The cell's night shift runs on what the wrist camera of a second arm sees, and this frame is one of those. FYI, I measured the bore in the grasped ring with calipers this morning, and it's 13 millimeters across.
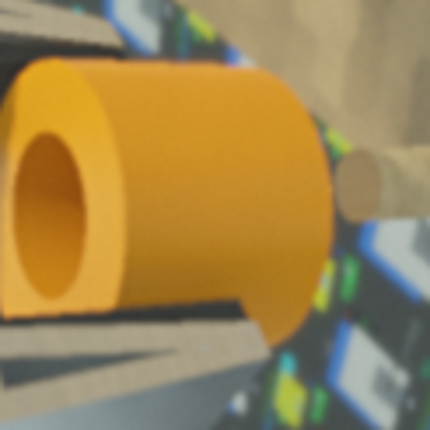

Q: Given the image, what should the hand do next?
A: It's lined up and straight, so guide it straight on.
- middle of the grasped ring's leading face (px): (245, 208)
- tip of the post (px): (357, 185)
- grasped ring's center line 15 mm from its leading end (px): (87, 214)
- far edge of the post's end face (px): (333, 186)
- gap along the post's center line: 11 mm
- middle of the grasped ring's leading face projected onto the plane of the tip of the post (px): (343, 204)
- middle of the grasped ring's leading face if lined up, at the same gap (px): (258, 188)
